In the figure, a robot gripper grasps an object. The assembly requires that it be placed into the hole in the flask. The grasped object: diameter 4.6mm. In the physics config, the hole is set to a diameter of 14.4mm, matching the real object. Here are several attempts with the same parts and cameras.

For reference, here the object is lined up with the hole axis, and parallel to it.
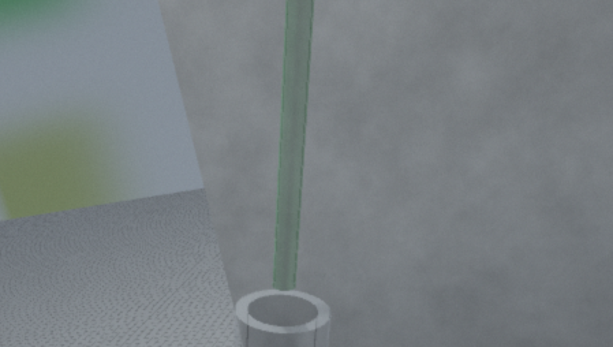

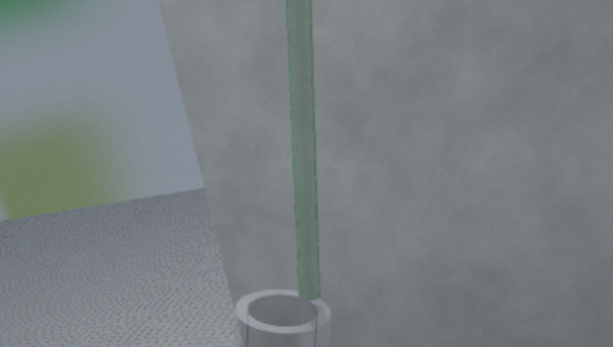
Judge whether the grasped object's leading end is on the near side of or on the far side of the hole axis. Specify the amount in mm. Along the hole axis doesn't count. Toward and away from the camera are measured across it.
far side, 3.0 mm
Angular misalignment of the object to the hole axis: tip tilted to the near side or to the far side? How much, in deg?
near side, 4 deg
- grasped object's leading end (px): (309,296)
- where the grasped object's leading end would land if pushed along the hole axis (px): (308,304)

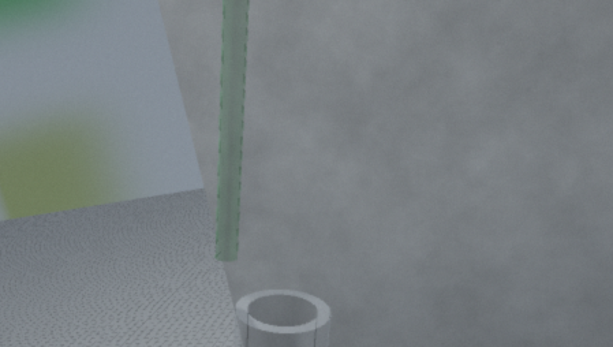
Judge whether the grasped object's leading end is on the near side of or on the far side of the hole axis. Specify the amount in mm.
far side, 6.4 mm
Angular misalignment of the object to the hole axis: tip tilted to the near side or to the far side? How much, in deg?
near side, 2 deg
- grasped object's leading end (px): (226,257)
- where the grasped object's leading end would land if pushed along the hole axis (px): (226,294)

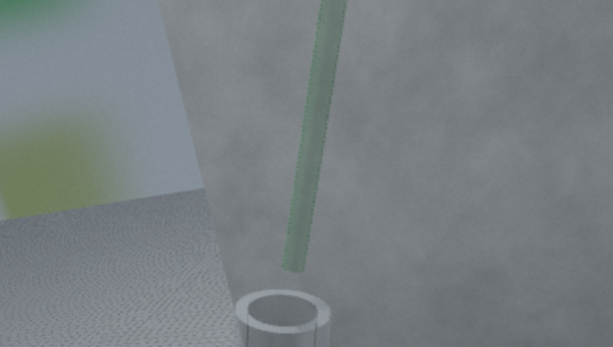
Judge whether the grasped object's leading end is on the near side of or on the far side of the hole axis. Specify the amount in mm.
far side, 2.6 mm
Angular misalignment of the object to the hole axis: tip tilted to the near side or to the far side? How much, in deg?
near side, 8 deg
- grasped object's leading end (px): (292,269)
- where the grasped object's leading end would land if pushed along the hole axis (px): (290,304)

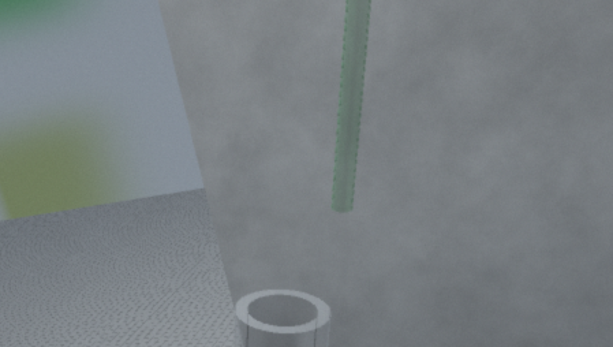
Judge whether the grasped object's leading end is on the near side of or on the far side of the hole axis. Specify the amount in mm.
far side, 18.8 mm
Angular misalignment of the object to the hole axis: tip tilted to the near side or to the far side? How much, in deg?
far side, 2 deg
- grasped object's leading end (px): (341,208)
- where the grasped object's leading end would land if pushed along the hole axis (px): (335,276)
